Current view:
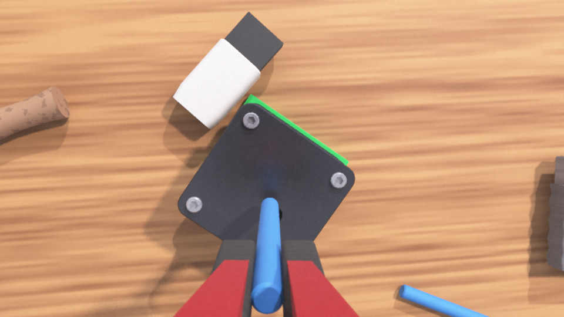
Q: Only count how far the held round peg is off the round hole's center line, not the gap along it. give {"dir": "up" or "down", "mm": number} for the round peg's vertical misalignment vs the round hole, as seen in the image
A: {"dir": "up", "mm": 5}
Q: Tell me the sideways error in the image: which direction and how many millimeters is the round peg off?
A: Left, 1 mm
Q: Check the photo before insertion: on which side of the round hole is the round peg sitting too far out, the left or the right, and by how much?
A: The left, 1 mm
